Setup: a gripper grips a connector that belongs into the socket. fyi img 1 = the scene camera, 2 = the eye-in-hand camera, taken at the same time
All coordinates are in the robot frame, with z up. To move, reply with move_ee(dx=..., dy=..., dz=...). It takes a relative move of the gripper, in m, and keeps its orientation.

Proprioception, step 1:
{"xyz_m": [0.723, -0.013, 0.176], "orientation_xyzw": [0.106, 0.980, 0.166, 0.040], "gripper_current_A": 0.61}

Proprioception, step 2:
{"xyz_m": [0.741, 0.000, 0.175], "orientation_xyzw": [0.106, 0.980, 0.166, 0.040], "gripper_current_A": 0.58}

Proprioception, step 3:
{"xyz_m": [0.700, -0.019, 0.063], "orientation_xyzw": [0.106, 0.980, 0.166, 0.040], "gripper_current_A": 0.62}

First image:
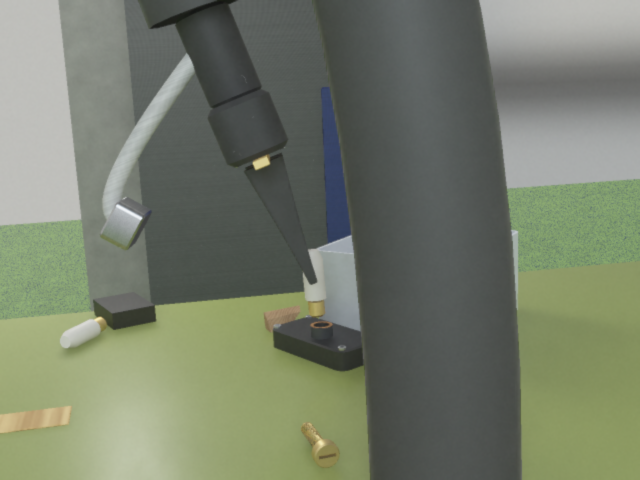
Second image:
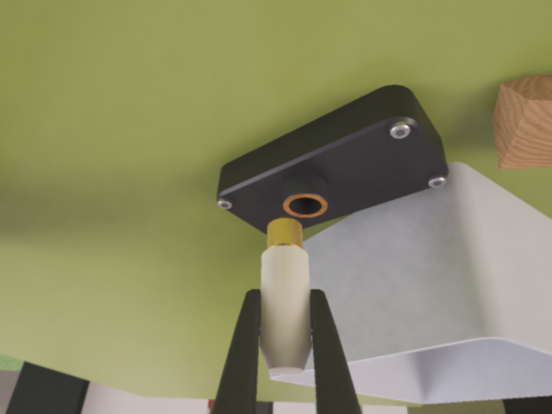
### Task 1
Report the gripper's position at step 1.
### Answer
[0.723, -0.013, 0.176]
